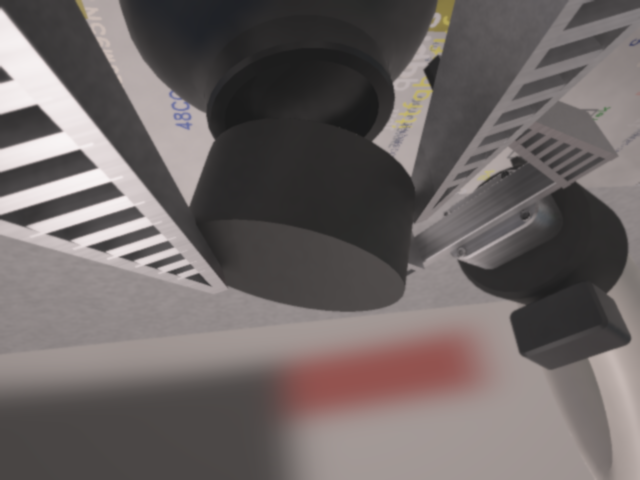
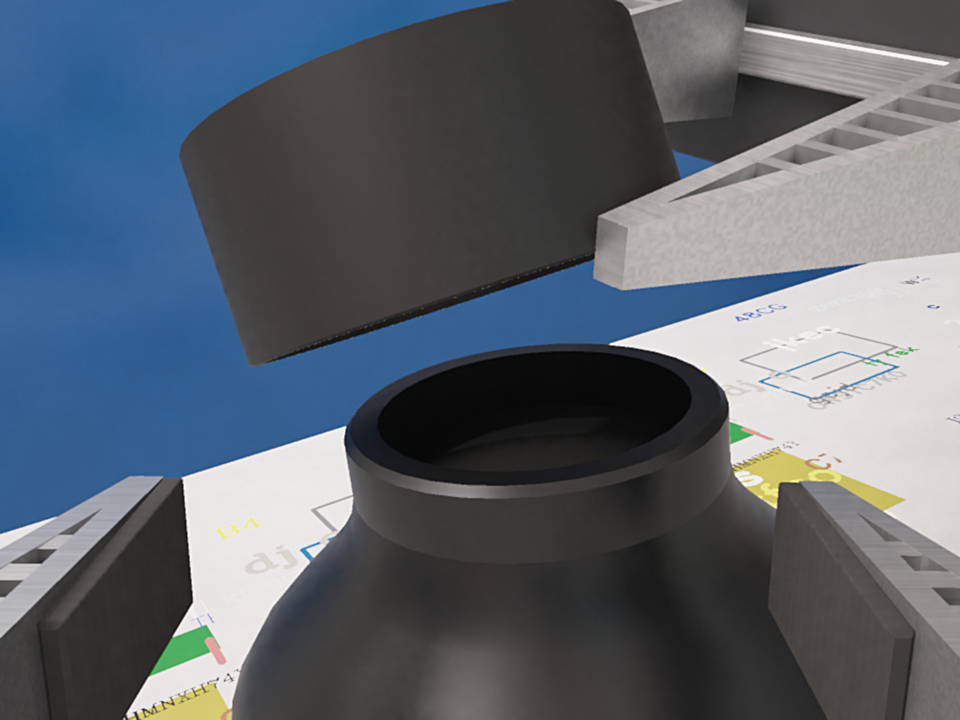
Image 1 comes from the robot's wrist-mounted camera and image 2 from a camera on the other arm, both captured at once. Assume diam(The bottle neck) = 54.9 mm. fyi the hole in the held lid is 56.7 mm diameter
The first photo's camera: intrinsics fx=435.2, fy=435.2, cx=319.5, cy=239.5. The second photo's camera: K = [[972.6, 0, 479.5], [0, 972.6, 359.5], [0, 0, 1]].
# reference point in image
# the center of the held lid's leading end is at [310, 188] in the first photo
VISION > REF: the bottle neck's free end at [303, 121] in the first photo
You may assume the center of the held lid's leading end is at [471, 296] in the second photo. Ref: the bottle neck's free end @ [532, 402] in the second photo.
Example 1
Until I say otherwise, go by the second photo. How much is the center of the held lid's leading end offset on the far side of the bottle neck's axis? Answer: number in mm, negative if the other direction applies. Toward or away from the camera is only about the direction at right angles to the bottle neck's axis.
-4.9
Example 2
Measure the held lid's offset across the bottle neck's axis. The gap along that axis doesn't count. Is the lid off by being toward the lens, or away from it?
Toward the lens, 4.9 mm.
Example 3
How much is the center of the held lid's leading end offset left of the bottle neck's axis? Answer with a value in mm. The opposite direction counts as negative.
6.7
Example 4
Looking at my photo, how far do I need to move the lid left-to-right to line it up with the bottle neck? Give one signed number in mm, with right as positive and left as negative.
+6.7 mm
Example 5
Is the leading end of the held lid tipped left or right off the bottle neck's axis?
right
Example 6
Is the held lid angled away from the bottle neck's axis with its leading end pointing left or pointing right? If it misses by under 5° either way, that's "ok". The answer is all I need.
right
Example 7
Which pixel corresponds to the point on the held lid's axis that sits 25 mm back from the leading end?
[413, 116]
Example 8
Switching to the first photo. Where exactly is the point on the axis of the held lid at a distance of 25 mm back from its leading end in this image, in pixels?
[292, 266]
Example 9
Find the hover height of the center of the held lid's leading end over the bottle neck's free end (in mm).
17.9 mm
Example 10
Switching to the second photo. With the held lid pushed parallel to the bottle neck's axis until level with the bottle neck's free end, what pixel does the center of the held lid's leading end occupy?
[486, 420]
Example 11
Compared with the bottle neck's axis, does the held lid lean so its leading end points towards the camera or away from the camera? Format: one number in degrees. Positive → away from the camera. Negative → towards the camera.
-16
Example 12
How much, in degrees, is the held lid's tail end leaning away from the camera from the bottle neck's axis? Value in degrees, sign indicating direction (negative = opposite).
16
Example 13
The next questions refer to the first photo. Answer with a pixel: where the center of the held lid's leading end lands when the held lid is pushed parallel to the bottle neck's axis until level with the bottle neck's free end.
[302, 138]
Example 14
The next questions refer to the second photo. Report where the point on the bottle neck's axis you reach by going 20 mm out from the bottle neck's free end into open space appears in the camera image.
[518, 267]
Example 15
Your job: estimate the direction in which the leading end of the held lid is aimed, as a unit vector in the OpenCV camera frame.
[0.31, 0.95, 0.05]
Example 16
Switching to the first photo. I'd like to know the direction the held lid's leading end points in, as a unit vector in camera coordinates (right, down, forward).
[0.19, -0.89, 0.41]
